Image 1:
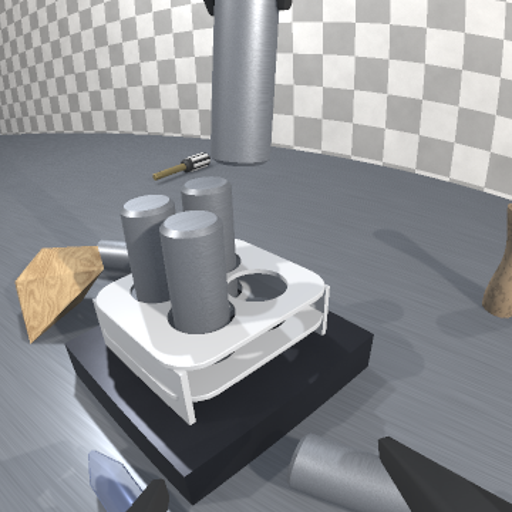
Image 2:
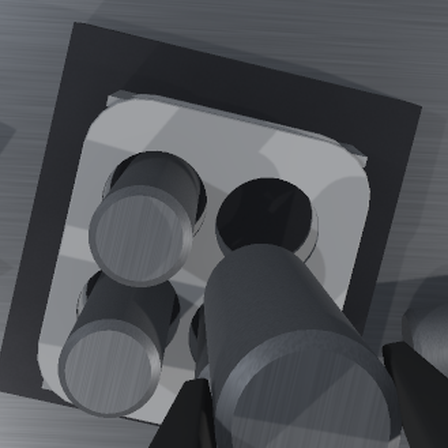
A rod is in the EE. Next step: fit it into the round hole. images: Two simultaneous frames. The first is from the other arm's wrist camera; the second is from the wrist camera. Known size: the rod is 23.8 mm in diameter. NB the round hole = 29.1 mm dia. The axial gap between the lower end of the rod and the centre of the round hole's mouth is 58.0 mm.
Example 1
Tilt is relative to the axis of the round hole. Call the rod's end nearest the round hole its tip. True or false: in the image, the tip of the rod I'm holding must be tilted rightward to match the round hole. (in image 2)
True
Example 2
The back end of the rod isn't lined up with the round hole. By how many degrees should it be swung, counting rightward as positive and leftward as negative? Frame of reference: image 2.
-2°
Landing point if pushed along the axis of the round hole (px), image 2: [250, 235]
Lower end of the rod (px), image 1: [240, 161]
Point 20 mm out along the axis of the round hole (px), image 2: [271, 246]
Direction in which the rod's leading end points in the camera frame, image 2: [-0.07, -0.01, 1.00]
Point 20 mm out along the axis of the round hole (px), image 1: [255, 245]
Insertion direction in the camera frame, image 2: [-0.03, -0.09, 1.00]
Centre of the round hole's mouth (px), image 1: [256, 284]
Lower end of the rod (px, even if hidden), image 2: [260, 298]
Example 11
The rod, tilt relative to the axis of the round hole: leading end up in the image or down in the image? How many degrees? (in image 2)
Down, 5°
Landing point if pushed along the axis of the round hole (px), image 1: [246, 283]
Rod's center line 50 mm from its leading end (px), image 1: [245, 38]
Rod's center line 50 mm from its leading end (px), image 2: [289, 372]
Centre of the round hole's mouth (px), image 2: [267, 228]
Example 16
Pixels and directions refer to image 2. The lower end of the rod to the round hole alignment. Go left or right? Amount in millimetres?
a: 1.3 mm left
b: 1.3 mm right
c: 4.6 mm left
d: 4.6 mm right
d
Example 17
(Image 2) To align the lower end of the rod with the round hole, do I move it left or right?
Right
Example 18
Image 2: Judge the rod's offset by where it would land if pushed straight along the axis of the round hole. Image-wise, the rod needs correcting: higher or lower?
Higher
